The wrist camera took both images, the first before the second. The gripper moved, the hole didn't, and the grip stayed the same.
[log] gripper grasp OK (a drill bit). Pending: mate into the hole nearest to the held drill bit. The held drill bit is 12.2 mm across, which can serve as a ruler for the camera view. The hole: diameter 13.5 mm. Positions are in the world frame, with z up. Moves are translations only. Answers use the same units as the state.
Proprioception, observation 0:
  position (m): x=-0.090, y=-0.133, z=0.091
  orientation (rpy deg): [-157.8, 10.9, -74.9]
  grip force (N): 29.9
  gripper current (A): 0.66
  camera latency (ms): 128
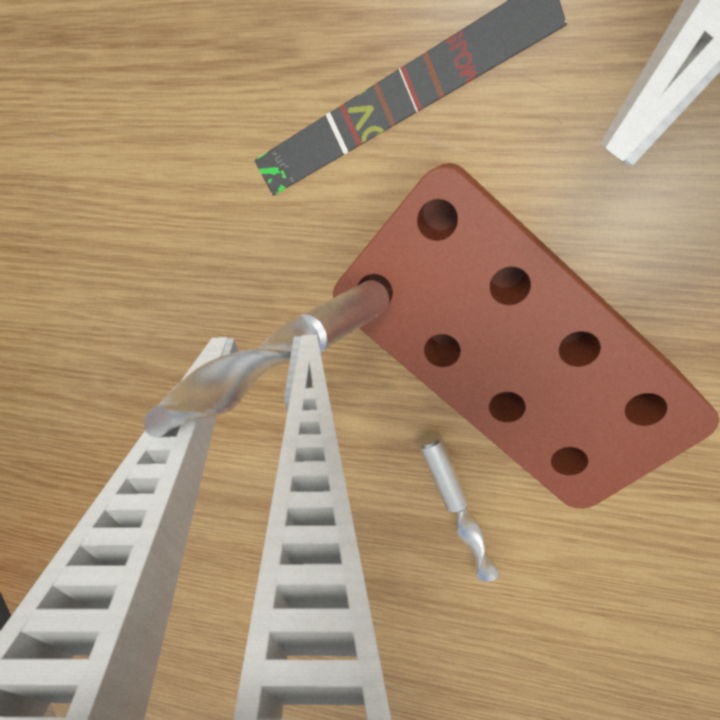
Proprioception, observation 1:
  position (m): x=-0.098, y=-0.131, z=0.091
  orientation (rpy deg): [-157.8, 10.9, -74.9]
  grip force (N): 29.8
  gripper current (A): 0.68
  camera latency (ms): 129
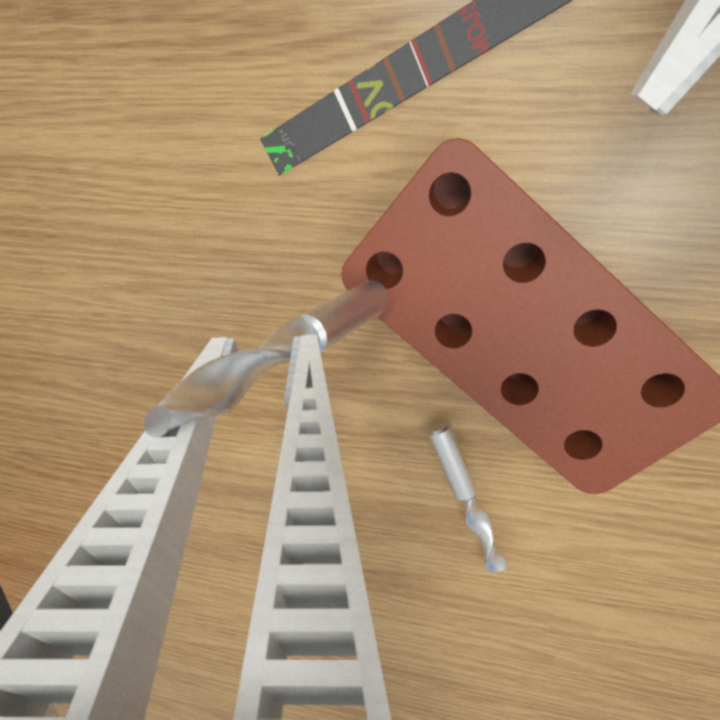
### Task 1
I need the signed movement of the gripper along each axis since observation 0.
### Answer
x=-0.008, y=0.002, z=0.000

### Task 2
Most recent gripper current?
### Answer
0.68 A

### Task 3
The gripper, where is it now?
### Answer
x=-0.098, y=-0.131, z=0.091
